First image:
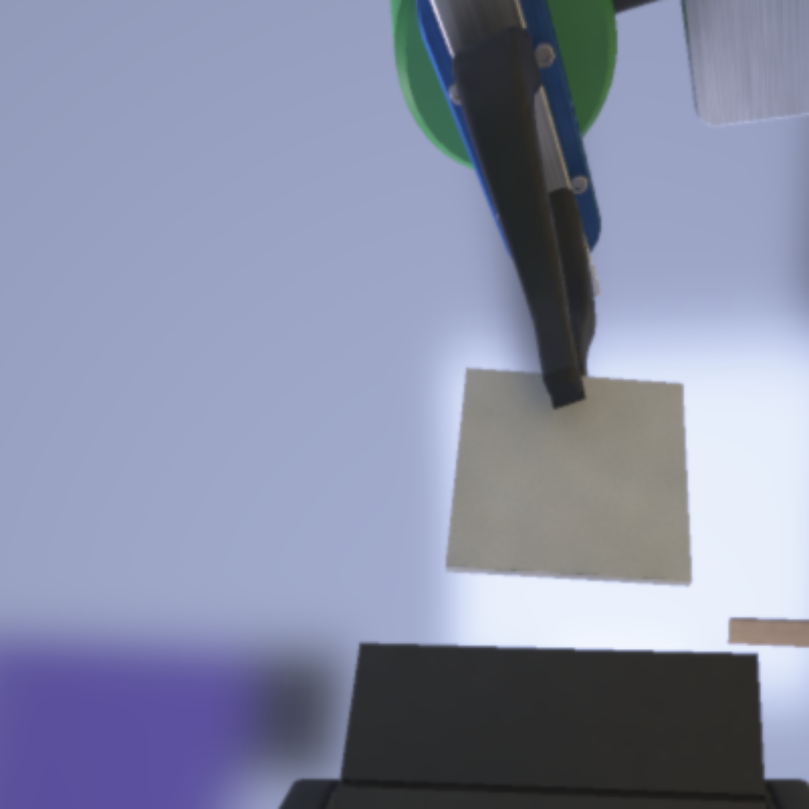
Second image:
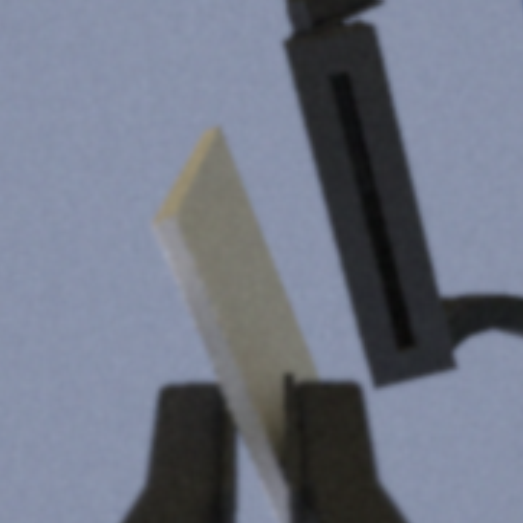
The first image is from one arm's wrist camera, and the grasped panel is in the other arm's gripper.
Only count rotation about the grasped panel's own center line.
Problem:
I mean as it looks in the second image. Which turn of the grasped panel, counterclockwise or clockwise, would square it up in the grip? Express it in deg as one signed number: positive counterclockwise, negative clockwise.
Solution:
-20

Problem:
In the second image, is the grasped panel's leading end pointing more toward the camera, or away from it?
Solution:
Away

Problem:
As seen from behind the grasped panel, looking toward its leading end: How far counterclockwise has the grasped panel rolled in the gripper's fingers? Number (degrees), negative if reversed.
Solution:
20

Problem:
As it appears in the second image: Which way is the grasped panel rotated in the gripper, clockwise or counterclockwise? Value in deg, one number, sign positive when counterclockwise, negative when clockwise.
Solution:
20

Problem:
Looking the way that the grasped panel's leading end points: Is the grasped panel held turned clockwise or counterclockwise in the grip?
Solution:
Counterclockwise
